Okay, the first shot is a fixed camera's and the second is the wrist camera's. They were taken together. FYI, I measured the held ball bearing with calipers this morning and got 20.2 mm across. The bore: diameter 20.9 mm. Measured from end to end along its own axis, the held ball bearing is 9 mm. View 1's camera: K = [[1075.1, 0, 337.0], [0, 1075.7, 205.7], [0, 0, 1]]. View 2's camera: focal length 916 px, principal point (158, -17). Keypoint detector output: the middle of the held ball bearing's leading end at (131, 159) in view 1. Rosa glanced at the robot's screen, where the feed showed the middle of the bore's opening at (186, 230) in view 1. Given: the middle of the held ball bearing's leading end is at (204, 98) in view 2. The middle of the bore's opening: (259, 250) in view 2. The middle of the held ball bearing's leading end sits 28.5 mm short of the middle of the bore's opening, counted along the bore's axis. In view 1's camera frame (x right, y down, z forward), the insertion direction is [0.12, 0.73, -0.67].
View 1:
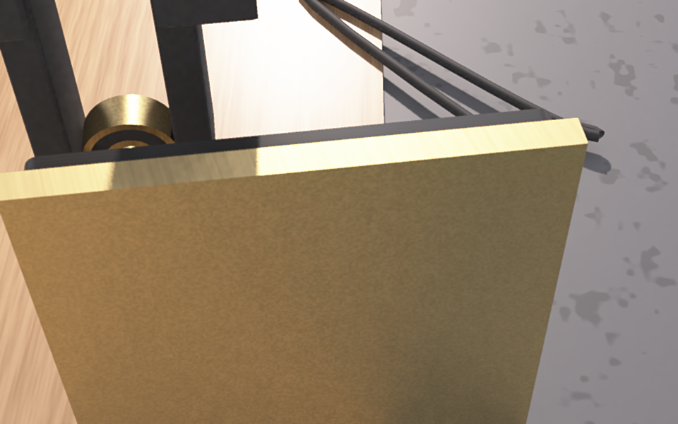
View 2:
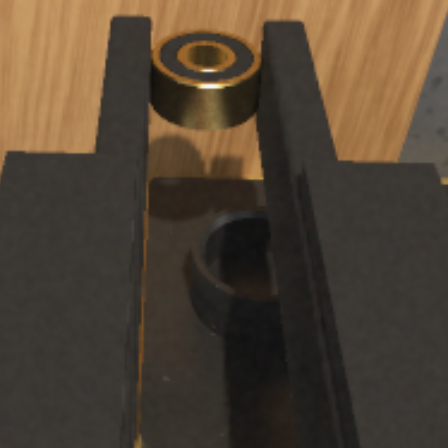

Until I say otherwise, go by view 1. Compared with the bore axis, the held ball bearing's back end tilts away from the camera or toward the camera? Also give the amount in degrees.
0°

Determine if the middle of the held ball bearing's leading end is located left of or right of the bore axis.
left

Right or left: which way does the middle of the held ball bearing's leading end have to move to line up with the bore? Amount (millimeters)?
right, 10 mm

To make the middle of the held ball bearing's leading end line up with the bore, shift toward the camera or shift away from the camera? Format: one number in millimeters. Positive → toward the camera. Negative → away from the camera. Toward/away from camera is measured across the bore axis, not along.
10

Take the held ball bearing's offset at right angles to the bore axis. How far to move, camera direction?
10 mm toward the camera.
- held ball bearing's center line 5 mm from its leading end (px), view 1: (131, 143)
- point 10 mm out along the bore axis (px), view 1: (185, 191)
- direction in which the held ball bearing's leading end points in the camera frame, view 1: [0.12, 0.73, -0.67]
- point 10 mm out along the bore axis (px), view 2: (263, 209)
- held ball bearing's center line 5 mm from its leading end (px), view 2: (205, 75)
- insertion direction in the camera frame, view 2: [-0.02, 0.90, 0.44]
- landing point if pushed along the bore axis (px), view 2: (197, 219)
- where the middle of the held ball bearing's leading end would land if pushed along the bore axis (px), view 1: (130, 265)
